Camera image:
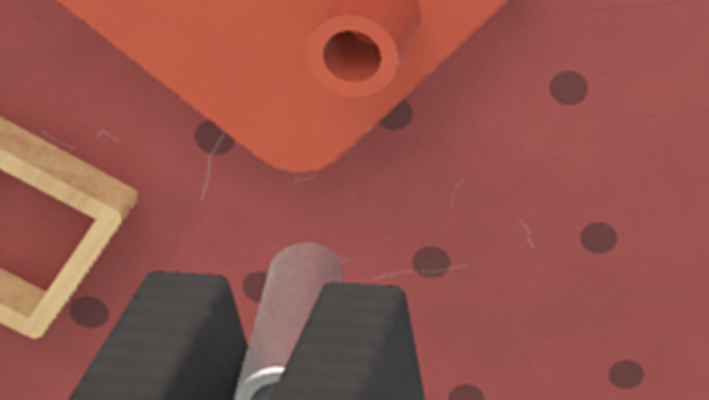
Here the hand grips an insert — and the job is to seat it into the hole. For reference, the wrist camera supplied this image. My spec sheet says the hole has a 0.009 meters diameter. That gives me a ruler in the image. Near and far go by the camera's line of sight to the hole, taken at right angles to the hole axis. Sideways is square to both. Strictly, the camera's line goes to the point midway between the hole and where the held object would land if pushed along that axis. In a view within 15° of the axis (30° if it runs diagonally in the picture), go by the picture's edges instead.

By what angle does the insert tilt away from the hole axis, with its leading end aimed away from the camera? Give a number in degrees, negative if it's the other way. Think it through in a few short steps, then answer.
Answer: If it were straight, the insert would be seen about 36° from end-on
It's seen about 30° from end-on
Its tail end leans 36 - 30 = 6° towards the camera, so its leading end points away from the camera
Final answer: 6
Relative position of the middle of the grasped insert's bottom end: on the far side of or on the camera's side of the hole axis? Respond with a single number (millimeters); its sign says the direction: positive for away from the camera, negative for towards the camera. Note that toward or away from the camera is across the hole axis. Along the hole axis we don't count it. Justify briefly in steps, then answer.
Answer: Leading end at [306, 273], hole at [352, 56]
Gap along the axis ≈ 52.4 mm
Pushed straight in, it lands at [398, 91]
Its miss has a component of 11.7 px away from the camera
Scale that way ≈ 5.72 px/mm
Offset = 11.7 / 5.72 = 2.0 mm
Final answer: 2.0
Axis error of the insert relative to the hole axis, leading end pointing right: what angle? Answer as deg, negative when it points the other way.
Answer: -7
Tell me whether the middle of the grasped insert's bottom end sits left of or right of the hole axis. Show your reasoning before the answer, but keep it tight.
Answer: Leading end at [306, 273], hole at [352, 56]
Gap along the axis ≈ 52.4 mm
Pushed straight in, it lands at [398, 91]
Its miss has a component of 57.4 px right
Scale that way ≈ 6.53 px/mm
Offset = 57.4 / 6.53 = 8.8 mm
Final answer: right
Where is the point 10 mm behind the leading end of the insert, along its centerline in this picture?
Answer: [296, 317]
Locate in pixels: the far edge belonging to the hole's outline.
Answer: [339, 78]
